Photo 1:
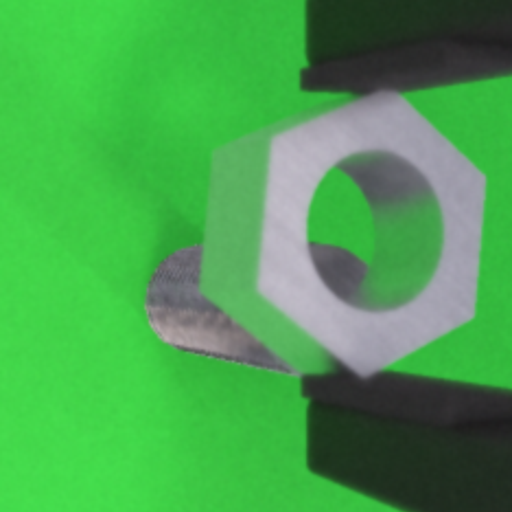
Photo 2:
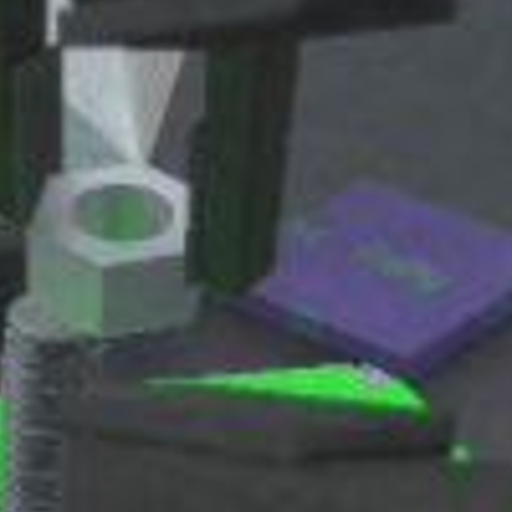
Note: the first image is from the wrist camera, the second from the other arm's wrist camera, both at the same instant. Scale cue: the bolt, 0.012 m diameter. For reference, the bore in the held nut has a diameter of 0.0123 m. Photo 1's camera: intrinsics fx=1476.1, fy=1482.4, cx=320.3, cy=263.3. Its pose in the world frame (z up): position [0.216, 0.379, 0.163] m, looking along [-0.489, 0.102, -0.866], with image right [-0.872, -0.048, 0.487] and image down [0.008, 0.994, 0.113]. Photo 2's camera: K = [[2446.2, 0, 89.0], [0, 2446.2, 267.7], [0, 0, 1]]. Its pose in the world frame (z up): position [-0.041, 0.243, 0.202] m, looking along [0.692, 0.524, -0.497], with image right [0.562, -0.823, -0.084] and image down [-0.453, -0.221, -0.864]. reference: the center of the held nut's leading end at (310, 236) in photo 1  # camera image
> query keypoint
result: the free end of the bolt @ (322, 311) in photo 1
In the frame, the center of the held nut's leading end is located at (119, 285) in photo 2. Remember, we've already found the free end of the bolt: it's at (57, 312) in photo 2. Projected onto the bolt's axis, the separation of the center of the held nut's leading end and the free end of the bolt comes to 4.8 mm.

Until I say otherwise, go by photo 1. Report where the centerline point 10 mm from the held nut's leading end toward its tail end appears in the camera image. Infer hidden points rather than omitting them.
(375, 231)

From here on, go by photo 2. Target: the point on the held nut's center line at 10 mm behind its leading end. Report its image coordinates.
(121, 214)

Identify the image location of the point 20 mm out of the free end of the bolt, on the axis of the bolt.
(71, 158)

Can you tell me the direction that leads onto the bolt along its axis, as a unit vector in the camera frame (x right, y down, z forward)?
[-0.09, 0.89, 0.44]

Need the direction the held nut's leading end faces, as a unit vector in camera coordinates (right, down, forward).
[-0.02, 0.82, 0.57]

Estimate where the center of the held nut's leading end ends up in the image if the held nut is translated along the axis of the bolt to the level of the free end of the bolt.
(115, 322)

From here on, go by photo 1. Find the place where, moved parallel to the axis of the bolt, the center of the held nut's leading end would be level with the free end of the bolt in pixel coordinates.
(290, 236)

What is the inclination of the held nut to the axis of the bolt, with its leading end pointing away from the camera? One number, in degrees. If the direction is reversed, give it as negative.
-8.8

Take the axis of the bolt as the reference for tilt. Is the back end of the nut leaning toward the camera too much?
No

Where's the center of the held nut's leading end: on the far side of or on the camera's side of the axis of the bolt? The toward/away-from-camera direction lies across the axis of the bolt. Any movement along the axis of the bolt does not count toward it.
camera's side

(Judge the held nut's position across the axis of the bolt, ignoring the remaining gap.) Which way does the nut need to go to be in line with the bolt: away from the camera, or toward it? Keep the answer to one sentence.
It needs to go away from the camera.
